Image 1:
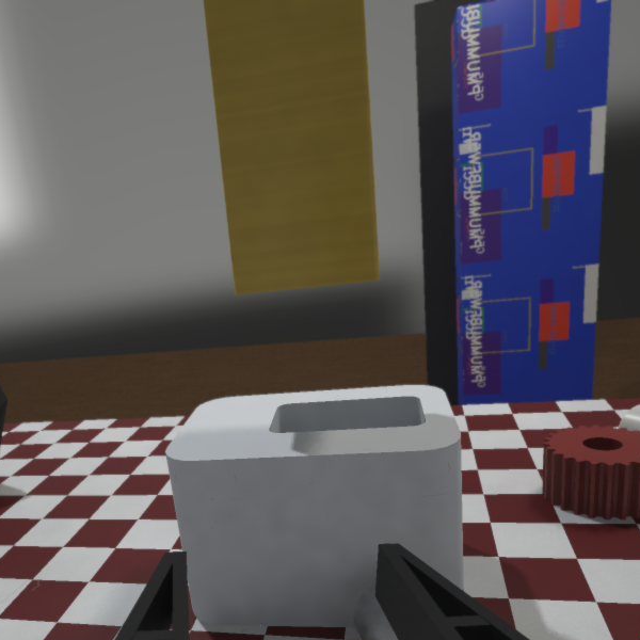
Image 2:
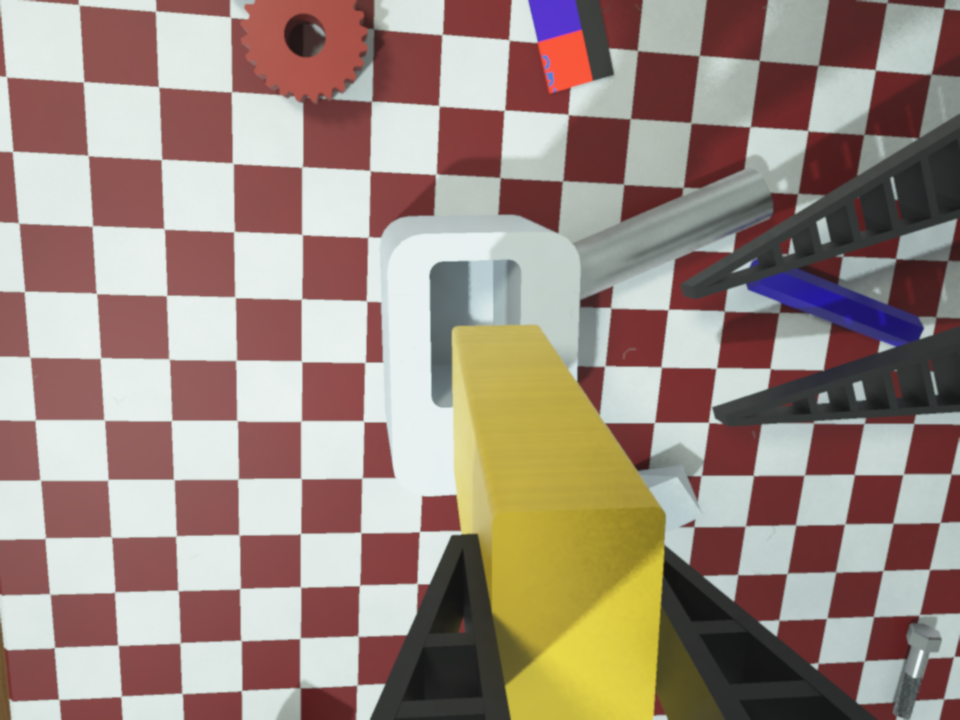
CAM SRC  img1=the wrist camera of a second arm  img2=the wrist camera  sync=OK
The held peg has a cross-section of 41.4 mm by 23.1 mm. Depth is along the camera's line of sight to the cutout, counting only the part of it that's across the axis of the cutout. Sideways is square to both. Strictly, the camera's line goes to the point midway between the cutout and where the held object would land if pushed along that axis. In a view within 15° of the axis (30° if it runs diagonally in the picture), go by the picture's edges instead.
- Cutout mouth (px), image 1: [346, 413]
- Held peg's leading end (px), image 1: [308, 285]
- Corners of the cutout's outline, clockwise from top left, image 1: [278, 404], [419, 395], [427, 425], [267, 433]
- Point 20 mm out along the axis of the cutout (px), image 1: [341, 352]
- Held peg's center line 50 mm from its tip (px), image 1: [293, 106]
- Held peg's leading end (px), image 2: [496, 401]
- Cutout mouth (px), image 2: [475, 335]
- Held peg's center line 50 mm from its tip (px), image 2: [520, 477]
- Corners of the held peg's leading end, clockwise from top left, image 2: [452, 326], [541, 324], [538, 472], [453, 475]
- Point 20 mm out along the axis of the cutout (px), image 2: [486, 351]
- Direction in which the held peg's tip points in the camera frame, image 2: [-0.07, -0.27, 0.96]
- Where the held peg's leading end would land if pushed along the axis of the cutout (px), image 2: [472, 360]
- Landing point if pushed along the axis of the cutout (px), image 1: [320, 414]
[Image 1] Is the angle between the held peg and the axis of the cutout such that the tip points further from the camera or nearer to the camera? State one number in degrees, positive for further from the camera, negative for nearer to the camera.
-5
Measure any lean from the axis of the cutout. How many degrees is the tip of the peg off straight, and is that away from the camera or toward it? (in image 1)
5°, toward the camera
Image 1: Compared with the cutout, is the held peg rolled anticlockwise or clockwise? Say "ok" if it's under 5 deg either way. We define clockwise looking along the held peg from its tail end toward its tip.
ok
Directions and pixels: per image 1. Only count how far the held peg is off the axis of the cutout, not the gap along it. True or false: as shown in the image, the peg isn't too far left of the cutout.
False
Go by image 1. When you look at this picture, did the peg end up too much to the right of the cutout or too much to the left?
left
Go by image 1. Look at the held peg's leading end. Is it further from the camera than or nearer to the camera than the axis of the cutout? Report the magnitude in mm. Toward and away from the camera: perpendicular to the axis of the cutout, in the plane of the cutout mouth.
Further, 1.5 mm
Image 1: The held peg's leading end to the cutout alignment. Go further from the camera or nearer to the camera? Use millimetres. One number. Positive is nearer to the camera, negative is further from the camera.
1.5
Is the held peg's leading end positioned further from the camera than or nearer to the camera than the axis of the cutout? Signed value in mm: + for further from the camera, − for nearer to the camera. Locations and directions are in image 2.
6.6
